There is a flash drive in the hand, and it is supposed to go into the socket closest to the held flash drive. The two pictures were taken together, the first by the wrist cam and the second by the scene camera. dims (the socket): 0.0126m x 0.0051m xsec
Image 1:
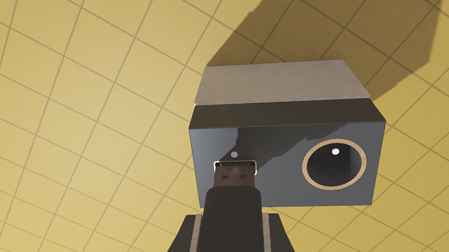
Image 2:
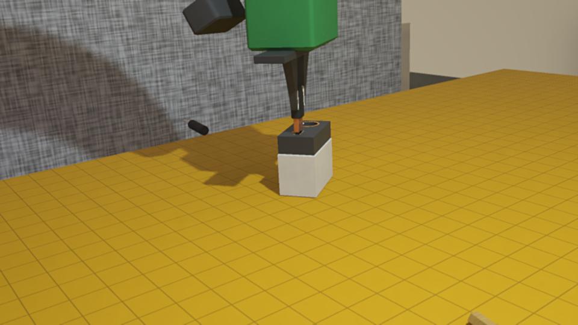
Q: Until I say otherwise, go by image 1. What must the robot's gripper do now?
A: It's lined up and straight, so push it straight in.
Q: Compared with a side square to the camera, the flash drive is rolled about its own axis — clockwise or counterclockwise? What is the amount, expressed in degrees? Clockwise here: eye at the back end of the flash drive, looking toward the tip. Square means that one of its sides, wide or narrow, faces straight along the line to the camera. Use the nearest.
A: Counterclockwise, 6°
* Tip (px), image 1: (235, 171)
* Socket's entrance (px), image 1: (235, 168)
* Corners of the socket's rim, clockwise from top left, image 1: (214, 162), (255, 161), (255, 174), (216, 175)
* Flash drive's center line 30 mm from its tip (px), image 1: (230, 248)
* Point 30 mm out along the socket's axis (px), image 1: (232, 242)
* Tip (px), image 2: (298, 130)
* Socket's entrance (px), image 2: (298, 132)
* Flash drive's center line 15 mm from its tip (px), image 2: (297, 113)
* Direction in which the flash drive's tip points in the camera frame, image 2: [0.05, 0.95, 0.31]
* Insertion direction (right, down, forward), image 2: [0.05, 0.95, 0.30]
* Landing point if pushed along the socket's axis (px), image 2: (298, 132)
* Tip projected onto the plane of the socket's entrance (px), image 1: (235, 168)
